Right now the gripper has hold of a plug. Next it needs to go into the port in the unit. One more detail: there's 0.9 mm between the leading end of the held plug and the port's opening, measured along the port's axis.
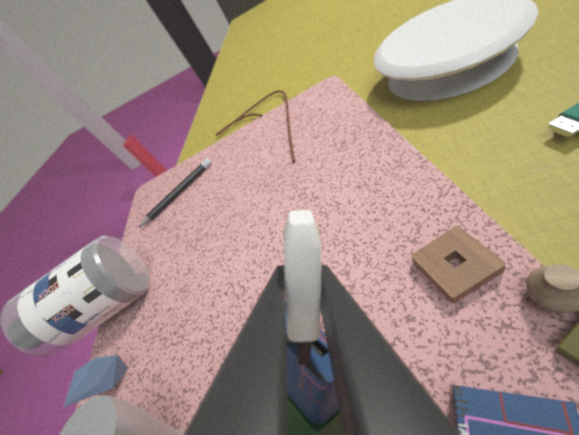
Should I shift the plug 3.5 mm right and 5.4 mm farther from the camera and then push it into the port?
No. Tilt the plug's back end 7° right and 6° farther from the camera, pivoting on its tip. Turn it 38° counterclockwise, as seen from its back end. Then make that move, and slide it straight in.
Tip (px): (303, 350)
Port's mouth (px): (314, 343)
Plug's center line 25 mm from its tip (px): (302, 295)
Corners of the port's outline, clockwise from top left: (298, 335), (307, 330), (330, 351), (321, 357)
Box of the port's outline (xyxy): [298, 330, 330, 357]
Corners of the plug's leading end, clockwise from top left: (296, 337), (308, 336), (311, 364), (297, 365)
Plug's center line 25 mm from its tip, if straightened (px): (312, 291)
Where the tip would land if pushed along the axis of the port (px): (303, 352)
